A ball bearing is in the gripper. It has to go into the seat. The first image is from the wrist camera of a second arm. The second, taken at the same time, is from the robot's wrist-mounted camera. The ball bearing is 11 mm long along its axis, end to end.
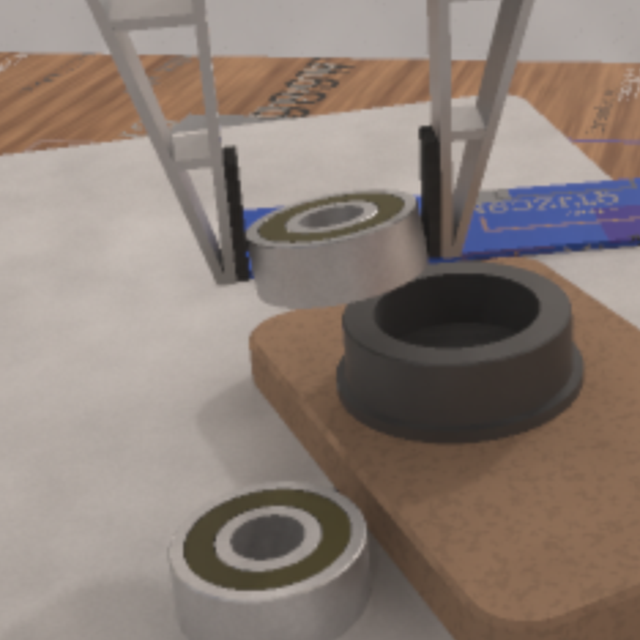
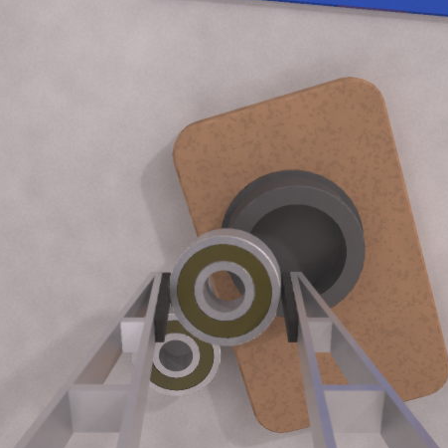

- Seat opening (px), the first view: (456, 308)
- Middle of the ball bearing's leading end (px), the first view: (343, 274)
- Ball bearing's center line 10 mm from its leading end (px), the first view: (332, 221)
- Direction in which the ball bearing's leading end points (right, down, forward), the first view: [0.17, 0.96, 0.24]
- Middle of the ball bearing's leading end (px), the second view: (228, 281)
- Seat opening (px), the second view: (295, 253)
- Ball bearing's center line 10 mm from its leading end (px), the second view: (224, 290)
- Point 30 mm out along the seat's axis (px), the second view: (308, 291)
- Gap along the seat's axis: 11.7 mm
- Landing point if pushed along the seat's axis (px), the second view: (227, 266)
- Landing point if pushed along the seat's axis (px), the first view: (347, 333)
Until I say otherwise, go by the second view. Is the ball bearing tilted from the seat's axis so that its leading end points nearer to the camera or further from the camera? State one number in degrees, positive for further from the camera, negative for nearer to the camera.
7.5
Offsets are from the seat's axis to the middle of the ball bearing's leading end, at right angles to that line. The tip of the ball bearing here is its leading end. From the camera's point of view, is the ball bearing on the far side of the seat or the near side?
The far side
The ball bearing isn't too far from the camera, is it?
Yes, it is.
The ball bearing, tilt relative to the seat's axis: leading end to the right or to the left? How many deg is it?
Right, 4.7°
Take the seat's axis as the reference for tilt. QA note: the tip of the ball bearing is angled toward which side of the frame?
Right
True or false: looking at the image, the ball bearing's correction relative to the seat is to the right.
True
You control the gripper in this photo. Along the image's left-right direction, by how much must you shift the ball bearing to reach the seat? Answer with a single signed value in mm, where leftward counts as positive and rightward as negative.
-21.3 mm
